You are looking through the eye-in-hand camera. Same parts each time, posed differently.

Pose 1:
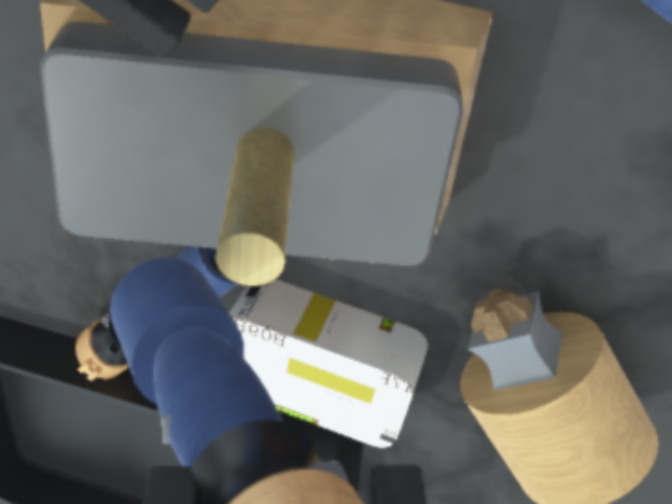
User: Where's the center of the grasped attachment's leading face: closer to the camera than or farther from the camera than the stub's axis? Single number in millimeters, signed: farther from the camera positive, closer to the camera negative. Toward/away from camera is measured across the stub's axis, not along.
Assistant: +8.1

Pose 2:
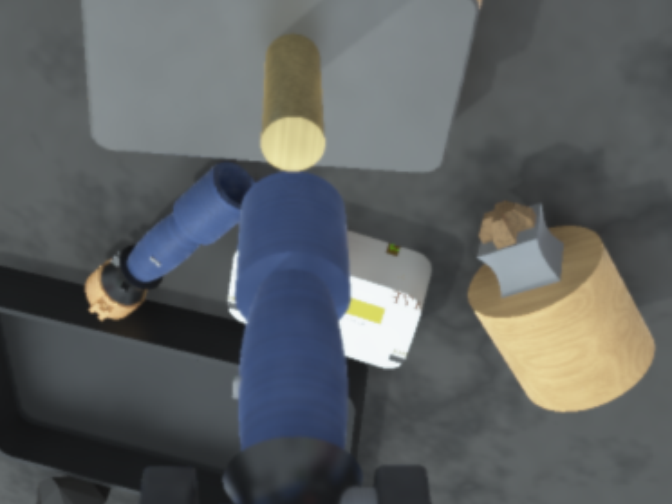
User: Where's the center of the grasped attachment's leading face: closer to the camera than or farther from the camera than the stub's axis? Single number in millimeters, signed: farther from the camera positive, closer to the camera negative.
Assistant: 0.0

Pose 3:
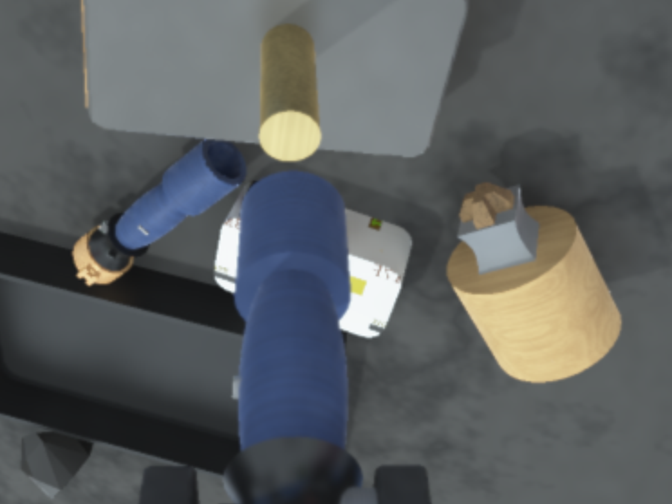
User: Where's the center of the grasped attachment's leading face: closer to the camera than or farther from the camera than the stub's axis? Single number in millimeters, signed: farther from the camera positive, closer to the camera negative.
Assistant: -4.8

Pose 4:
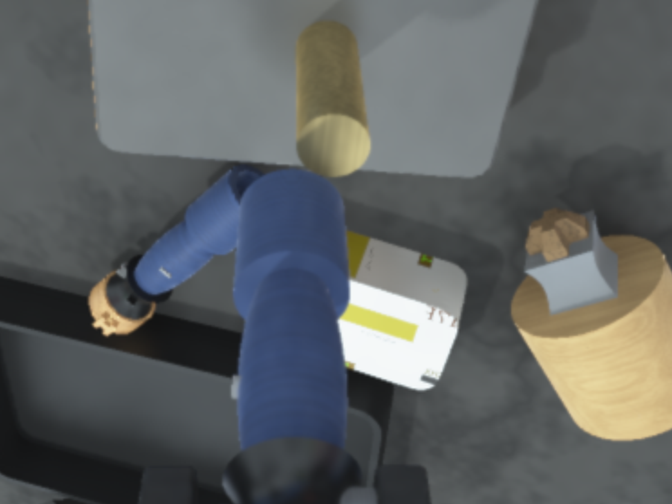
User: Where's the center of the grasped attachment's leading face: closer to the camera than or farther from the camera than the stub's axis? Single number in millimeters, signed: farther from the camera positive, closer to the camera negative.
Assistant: +11.6

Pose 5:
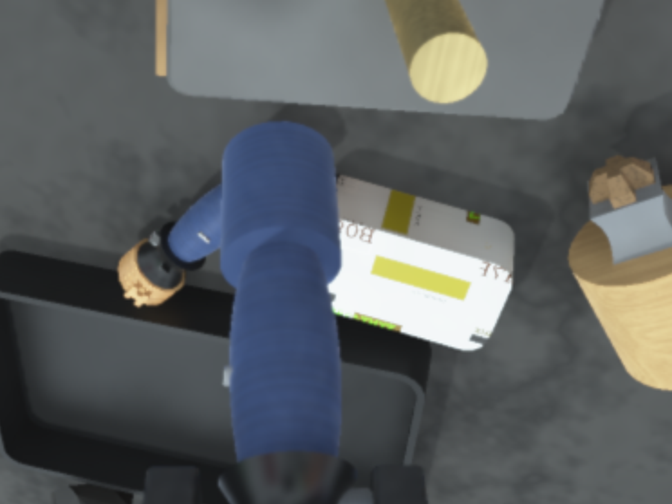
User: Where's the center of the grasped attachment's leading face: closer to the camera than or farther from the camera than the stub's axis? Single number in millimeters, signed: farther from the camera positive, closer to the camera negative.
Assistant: +6.8

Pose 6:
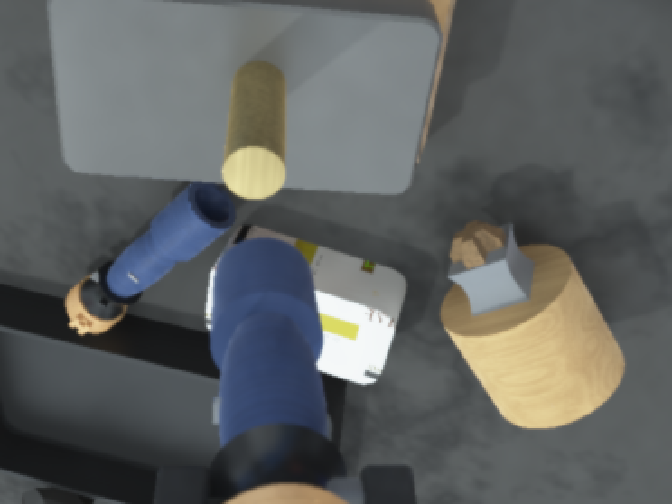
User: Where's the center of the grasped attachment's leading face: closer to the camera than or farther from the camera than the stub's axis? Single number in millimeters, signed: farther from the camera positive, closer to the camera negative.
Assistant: +8.0

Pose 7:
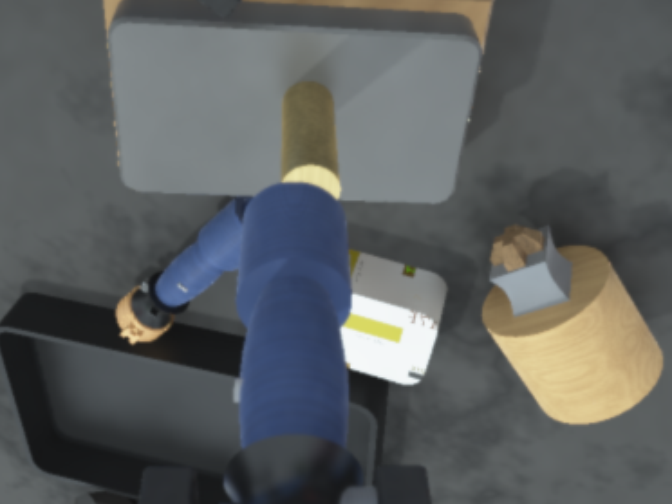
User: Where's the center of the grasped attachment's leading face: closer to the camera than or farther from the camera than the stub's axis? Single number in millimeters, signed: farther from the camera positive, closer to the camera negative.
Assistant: -11.6

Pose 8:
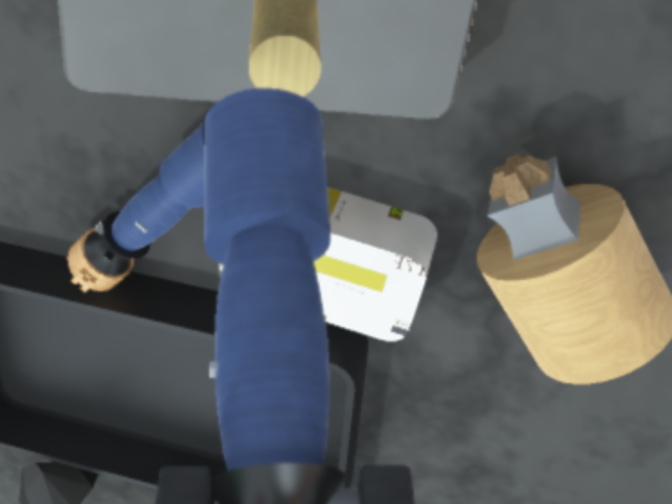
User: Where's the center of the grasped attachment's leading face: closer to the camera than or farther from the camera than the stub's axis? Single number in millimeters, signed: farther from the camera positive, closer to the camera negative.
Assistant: -0.3
